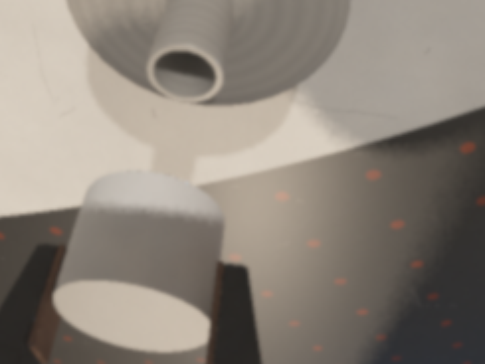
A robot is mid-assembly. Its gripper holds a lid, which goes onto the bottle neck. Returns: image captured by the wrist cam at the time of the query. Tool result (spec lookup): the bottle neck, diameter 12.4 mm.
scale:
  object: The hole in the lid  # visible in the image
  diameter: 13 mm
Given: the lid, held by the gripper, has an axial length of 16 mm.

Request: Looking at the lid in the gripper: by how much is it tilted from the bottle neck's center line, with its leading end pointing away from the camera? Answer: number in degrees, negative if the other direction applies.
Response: 0
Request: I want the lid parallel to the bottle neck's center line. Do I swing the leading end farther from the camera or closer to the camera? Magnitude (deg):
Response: 0 degrees
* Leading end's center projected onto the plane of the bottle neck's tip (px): [185, 75]
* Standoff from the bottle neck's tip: 27.2 mm
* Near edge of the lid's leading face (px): [163, 172]
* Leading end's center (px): [154, 213]
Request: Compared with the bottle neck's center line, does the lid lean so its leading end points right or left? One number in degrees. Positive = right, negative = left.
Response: 0
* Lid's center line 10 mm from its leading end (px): [140, 279]
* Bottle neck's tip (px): [184, 74]
